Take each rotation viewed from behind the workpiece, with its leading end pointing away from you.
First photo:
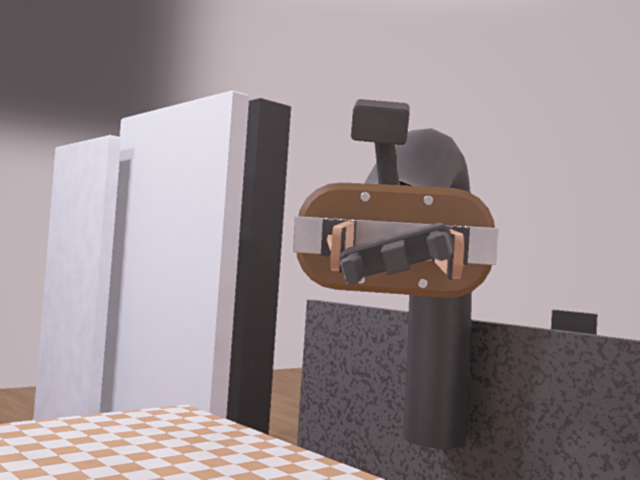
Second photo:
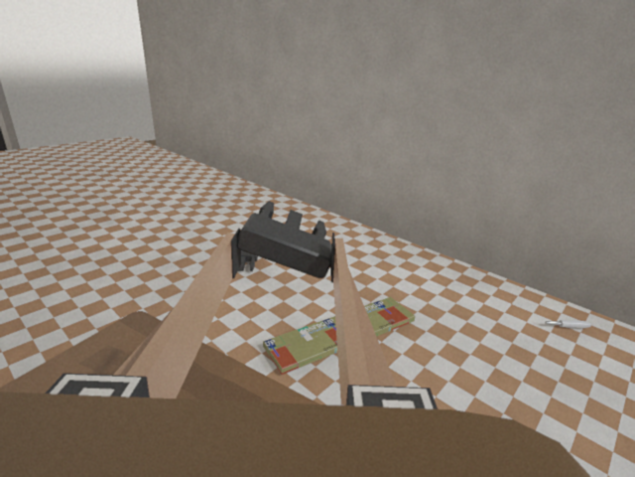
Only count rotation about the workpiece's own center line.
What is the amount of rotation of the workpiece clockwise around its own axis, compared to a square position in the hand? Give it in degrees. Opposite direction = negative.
19

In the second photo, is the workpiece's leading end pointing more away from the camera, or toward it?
Away

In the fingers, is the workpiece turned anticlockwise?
No
